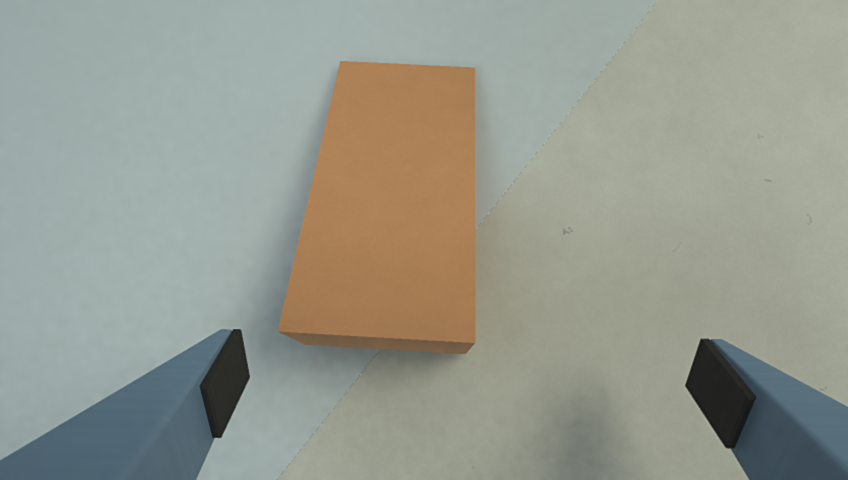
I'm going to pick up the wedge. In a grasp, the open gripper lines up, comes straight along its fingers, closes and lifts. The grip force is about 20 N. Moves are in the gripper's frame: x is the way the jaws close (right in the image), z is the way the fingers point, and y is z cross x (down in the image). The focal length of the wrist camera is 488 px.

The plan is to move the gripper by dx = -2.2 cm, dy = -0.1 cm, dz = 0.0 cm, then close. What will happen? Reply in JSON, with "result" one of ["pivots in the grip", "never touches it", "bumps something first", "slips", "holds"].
{"result": "never touches it"}

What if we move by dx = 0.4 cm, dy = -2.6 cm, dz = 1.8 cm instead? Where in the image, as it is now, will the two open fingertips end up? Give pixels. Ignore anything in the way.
[272, 211] and [699, 219]

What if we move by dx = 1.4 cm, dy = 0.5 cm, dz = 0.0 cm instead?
[311, 371] and [748, 379]
